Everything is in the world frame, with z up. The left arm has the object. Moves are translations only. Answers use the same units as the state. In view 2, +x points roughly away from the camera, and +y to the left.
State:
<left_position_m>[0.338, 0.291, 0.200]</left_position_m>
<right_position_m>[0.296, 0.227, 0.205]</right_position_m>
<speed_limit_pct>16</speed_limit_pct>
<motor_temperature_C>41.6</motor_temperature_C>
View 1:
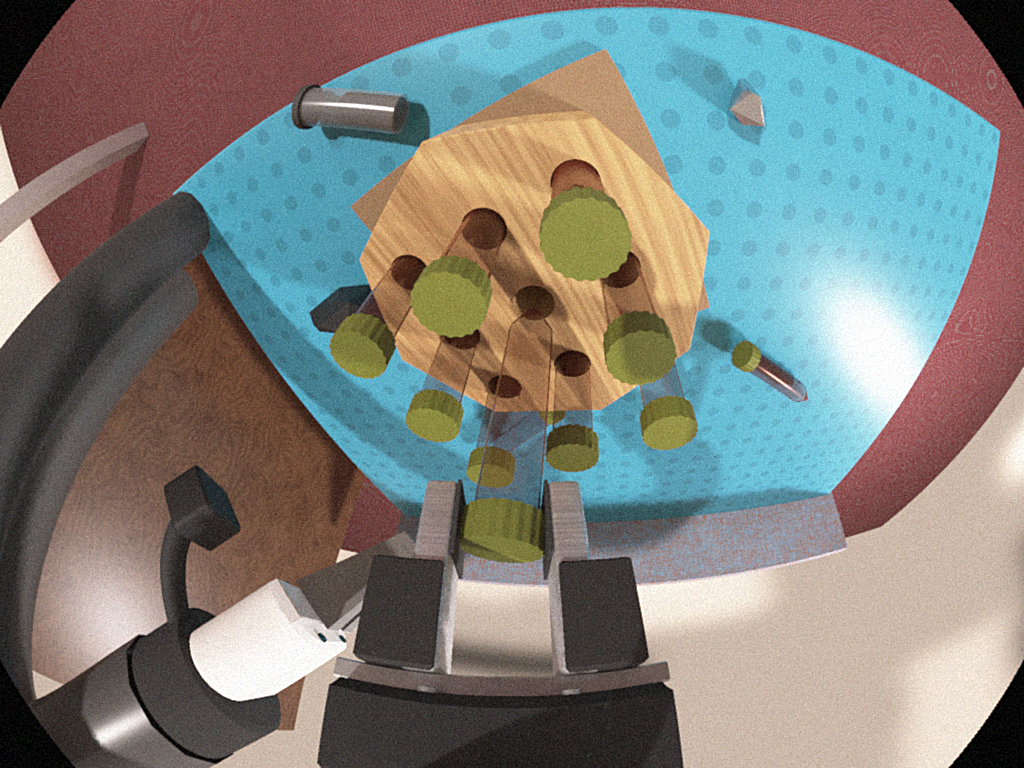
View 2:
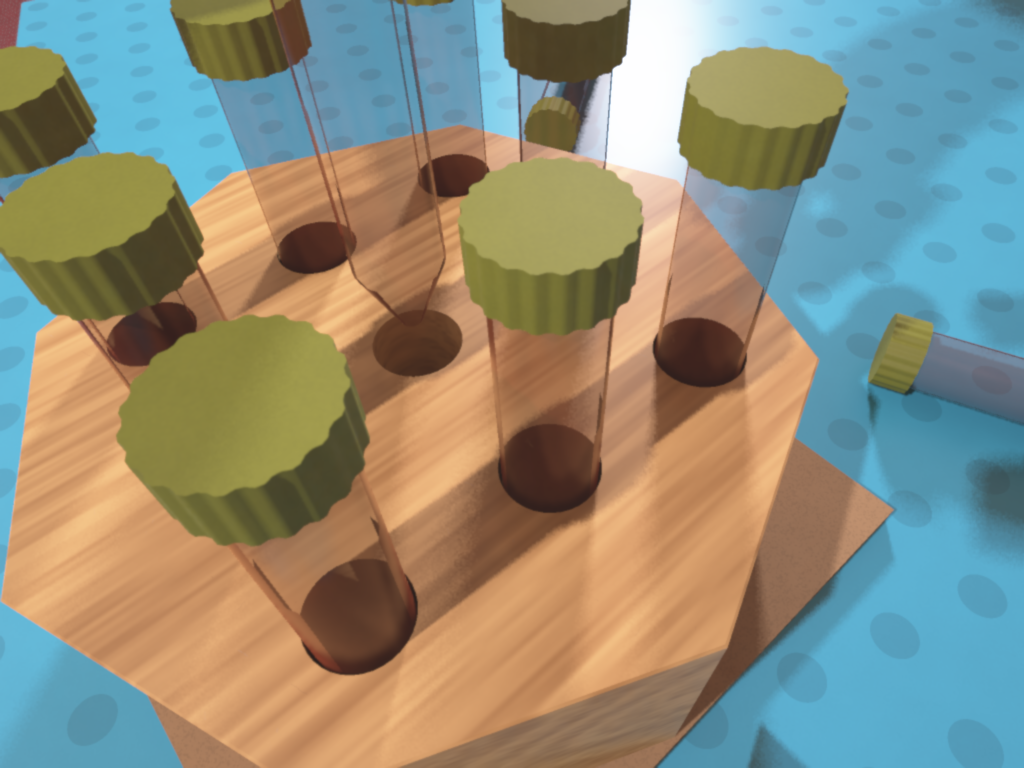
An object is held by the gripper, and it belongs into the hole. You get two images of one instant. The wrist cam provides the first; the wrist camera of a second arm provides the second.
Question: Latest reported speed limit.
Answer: 16%
